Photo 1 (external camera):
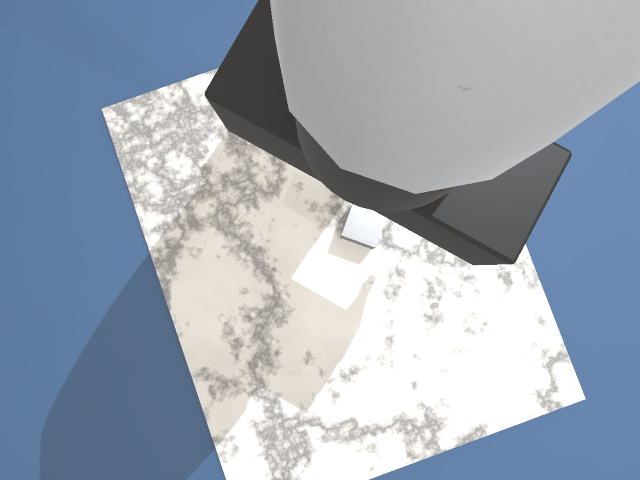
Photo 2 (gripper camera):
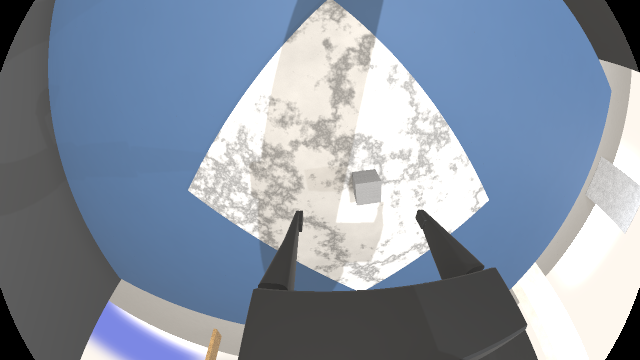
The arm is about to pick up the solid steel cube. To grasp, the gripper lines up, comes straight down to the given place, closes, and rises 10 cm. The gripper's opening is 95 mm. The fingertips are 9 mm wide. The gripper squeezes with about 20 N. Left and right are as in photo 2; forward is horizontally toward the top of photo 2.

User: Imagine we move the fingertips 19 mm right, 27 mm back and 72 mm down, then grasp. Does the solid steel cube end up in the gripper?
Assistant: Yes
